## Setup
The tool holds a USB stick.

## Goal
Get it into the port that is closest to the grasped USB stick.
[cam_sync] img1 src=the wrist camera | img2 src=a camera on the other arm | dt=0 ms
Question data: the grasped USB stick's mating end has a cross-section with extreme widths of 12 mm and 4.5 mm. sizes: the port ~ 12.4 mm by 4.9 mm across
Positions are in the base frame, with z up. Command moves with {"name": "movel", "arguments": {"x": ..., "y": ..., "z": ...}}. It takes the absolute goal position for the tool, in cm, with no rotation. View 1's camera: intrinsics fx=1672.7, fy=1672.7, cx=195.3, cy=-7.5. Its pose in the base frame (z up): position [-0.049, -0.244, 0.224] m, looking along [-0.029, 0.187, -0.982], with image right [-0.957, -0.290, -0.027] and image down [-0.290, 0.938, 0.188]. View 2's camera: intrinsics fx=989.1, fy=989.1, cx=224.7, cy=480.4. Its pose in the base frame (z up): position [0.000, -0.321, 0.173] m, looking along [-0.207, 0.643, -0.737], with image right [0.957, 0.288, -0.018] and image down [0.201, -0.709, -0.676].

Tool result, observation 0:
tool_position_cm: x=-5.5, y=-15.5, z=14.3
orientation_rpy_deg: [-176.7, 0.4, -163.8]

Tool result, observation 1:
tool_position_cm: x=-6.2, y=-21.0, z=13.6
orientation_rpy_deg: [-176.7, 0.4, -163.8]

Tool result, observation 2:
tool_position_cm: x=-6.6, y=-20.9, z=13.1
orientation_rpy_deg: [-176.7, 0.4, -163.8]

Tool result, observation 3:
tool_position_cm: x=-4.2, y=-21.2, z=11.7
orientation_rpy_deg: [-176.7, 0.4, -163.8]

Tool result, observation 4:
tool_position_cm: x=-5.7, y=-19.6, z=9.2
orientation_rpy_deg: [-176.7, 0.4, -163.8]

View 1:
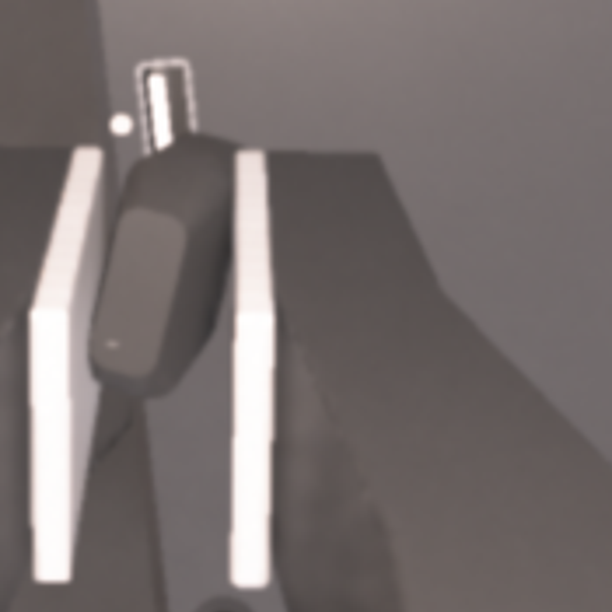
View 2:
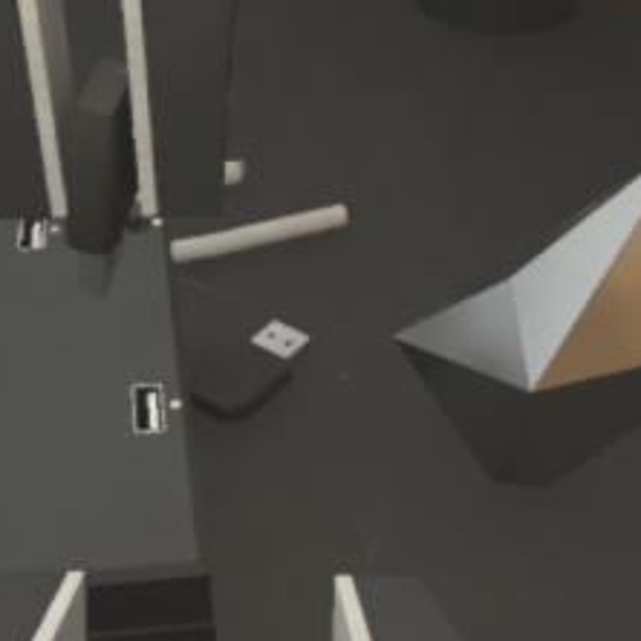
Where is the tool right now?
x=-5.7, y=-19.6, z=9.2

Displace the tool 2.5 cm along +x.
{"name": "movel", "arguments": {"x": -3.2, "y": -19.6, "z": 9.2}}

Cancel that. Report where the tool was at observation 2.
x=-6.6, y=-20.9, z=13.1
